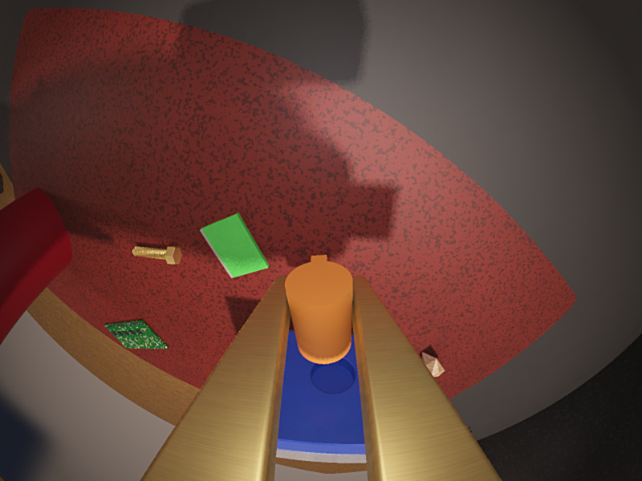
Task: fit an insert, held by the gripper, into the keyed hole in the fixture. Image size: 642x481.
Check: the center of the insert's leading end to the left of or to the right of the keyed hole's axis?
left
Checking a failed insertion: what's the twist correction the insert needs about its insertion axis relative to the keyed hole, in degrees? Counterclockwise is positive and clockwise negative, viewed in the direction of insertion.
-4°
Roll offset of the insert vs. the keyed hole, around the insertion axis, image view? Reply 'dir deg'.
ccw 4
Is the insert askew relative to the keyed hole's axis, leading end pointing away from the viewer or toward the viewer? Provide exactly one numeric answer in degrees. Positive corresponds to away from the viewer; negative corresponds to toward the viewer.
1
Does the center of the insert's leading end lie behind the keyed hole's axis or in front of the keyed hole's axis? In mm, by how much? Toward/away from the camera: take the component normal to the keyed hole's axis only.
in front, 1.1 mm
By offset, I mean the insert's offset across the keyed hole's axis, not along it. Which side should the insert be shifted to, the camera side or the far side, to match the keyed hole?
The far side, 1.1 mm.
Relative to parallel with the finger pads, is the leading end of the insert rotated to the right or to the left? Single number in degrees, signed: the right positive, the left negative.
4
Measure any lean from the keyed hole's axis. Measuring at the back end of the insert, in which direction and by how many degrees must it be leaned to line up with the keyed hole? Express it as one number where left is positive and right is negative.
-4°
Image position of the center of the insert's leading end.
(324, 341)
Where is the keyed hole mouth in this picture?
(333, 373)
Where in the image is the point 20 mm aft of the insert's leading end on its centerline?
(321, 306)
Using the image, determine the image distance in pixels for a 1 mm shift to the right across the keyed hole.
2.1
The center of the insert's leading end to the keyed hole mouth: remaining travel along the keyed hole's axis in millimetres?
27.9 mm
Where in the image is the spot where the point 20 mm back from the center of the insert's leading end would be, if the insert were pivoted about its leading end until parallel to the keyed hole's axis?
(324, 305)
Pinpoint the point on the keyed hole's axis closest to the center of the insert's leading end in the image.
(335, 339)
